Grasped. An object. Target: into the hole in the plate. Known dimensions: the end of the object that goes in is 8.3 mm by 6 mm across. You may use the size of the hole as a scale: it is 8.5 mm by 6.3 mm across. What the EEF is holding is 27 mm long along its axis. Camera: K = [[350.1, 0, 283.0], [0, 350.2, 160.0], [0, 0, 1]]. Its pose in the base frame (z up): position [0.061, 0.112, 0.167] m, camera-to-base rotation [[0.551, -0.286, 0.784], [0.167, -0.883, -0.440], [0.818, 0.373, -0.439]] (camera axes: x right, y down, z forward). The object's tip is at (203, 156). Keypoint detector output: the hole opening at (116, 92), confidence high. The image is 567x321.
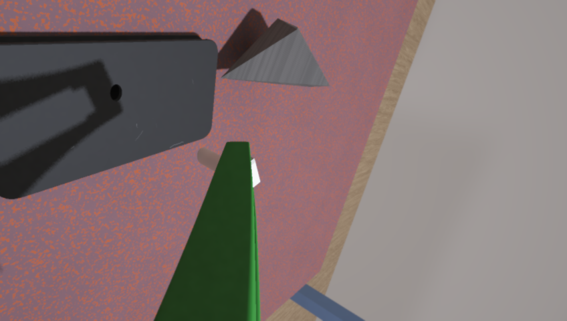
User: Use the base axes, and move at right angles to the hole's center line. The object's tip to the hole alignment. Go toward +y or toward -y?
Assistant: +y
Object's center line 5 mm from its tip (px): (210, 160)
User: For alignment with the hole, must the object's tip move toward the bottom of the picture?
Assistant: No
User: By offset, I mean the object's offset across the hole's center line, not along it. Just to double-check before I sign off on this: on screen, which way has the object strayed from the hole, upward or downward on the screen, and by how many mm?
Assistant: Downward, 8.1 mm
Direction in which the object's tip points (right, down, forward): [-0.74, -0.33, 0.59]
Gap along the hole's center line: 60.8 mm
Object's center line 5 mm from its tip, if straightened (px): (212, 160)
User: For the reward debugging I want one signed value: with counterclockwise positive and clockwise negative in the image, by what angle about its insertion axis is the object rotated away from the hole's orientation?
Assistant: 21°
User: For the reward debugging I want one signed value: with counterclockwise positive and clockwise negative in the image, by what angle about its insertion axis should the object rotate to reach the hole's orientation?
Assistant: -21°
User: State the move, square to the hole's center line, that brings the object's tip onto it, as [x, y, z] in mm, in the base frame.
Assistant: [1.2, 8.8, 0.0]
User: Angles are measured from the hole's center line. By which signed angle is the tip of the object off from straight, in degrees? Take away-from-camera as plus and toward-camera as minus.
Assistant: +10°
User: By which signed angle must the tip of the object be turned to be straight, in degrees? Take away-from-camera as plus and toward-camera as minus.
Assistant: -10°
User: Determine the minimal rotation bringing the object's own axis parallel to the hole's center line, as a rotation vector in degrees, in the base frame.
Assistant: [5, 9, 0]
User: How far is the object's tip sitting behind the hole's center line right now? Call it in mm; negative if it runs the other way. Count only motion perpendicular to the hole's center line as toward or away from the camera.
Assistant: 3.8
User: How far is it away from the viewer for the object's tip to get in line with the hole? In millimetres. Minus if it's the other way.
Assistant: -3.8
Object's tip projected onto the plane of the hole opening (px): (114, 110)
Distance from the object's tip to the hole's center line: 8.9 mm
